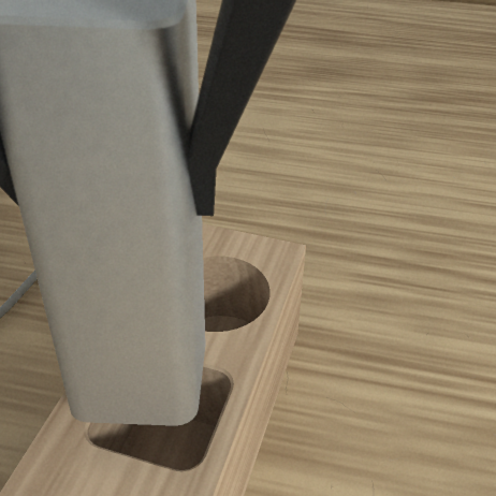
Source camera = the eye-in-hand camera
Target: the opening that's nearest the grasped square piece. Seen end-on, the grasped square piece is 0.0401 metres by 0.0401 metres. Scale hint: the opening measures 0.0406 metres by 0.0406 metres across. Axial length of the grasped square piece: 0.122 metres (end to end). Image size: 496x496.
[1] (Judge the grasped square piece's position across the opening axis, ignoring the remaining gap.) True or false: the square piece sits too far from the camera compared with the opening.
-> True
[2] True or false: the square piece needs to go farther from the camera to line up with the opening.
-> False
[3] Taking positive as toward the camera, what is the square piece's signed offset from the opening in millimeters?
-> -3 mm
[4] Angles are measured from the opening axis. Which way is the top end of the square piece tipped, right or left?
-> It's tipped right.
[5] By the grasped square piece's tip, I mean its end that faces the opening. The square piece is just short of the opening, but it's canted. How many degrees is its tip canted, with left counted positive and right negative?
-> +2°
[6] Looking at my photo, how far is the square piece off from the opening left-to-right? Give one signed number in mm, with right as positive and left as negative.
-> -5 mm
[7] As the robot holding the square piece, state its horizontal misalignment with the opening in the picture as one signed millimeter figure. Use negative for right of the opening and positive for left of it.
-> +5 mm
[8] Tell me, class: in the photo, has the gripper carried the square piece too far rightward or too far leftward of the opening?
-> It has carried it too far leftward.
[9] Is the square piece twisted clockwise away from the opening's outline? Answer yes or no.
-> No
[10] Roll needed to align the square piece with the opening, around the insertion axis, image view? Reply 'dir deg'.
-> cw 16
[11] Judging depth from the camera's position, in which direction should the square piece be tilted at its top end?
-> Toward the camera's position
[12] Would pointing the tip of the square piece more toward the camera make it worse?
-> Yes
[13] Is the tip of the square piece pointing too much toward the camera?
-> Yes
